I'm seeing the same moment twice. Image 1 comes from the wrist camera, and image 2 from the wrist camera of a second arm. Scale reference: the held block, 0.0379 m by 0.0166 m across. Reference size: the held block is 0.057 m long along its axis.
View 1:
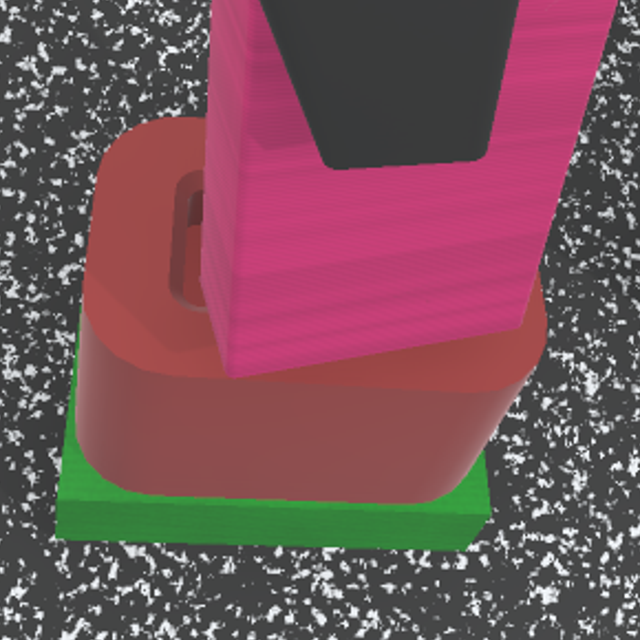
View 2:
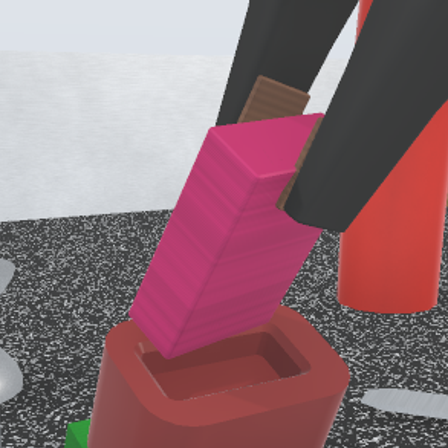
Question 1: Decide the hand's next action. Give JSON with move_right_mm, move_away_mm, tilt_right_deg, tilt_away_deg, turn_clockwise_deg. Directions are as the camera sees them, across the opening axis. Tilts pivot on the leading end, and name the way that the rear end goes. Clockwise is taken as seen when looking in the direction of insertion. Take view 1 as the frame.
{"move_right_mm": -5.3, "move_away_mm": 10.2, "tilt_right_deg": 8, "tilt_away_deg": -8, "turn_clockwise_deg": 13}

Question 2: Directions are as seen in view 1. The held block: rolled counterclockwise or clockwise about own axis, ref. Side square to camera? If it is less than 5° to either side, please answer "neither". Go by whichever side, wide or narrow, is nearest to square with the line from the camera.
counterclockwise

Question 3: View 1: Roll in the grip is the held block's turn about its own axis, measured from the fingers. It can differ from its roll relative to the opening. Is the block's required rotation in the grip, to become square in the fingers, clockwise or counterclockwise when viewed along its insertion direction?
Clockwise

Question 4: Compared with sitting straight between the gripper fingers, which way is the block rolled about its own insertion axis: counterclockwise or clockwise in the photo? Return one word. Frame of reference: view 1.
counterclockwise
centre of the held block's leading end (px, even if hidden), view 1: (361, 304)
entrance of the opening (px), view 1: (337, 248)
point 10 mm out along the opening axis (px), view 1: (352, 204)
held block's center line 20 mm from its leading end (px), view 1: (380, 186)
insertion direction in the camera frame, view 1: [-0.22, 0.64, 0.74]
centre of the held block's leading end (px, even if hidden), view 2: (201, 318)
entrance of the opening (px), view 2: (224, 358)
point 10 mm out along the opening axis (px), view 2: (233, 327)
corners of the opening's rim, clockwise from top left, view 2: (138, 348), (269, 325), (306, 368), (173, 396)
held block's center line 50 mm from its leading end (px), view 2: (280, 165)
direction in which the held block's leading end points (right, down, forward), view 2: [-0.40, 0.65, 0.64]
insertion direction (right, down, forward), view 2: [-0.25, 0.76, 0.60]
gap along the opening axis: 4.5 mm
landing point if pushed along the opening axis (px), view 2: (197, 332)
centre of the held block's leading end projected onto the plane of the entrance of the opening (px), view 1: (353, 322)

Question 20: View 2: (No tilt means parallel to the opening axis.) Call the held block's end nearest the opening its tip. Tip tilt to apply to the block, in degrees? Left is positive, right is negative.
-10°

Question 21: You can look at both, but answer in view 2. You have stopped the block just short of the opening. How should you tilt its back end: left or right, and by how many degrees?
Left, 10°
